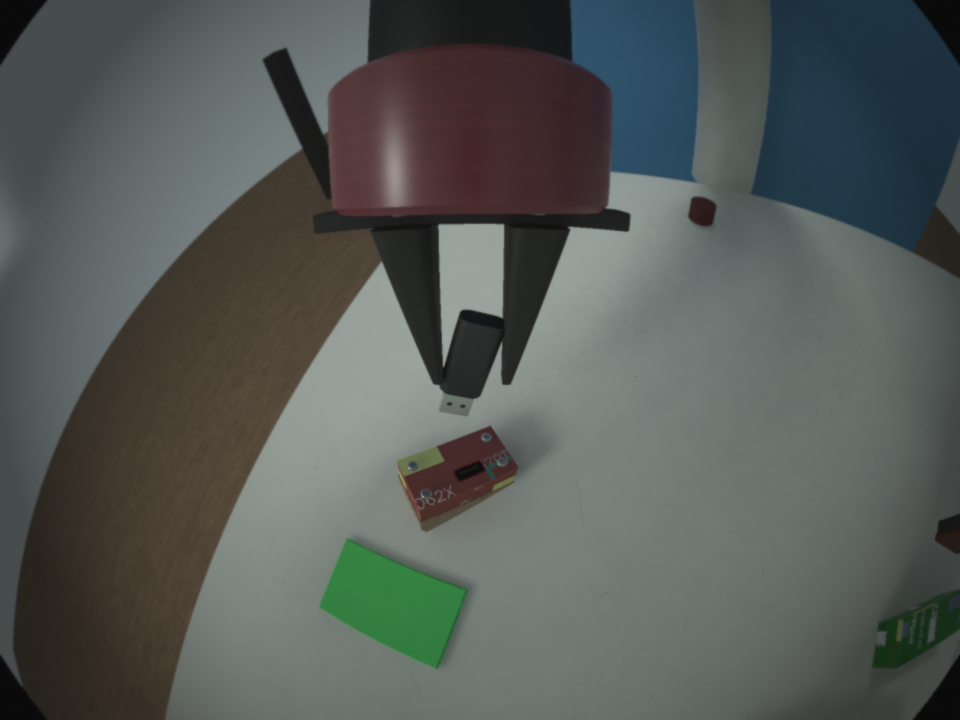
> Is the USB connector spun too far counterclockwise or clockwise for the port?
Clockwise
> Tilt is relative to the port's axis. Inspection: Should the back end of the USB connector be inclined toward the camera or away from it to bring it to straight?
The back end should be inclined 6.0° toward the camera.
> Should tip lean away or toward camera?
away
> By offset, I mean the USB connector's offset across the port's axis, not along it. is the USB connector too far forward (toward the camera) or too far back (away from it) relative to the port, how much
too far back, 13.5 mm
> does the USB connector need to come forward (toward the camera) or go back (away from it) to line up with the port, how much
forward, 13.5 mm
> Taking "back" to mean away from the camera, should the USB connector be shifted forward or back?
forward
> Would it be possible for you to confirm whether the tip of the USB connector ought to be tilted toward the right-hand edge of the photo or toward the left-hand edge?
It ought to be tilted toward the right-hand edge.
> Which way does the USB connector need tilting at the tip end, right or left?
Right
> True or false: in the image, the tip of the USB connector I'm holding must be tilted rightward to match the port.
True
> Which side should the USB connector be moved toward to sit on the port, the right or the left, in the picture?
right
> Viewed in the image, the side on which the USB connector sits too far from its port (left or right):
Left
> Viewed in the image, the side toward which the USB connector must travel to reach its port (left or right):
Right
